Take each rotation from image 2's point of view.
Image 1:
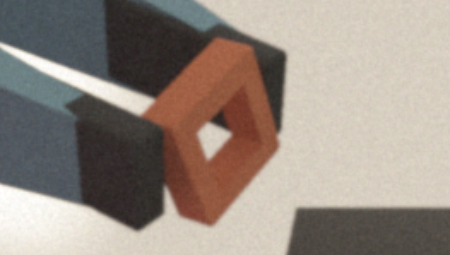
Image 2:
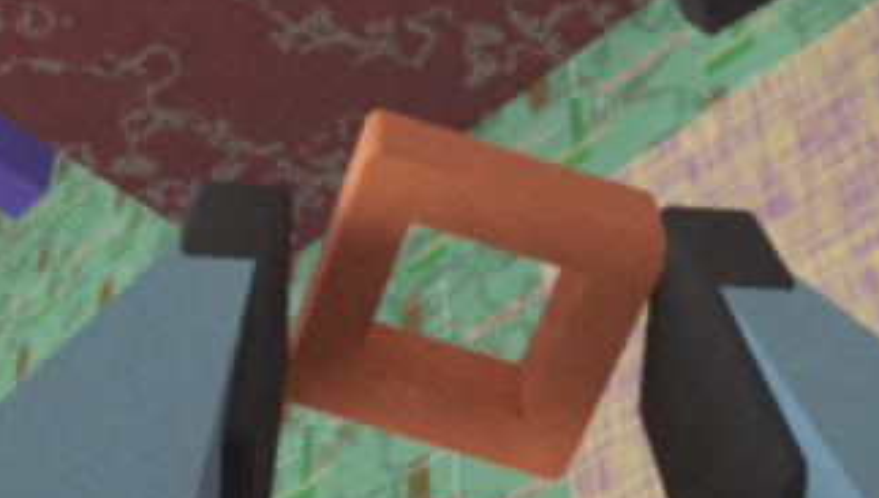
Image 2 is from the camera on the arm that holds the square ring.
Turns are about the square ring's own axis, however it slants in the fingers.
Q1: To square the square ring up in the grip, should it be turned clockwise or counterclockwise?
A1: Counterclockwise
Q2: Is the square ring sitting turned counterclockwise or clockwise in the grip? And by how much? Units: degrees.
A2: Clockwise, 15 degrees
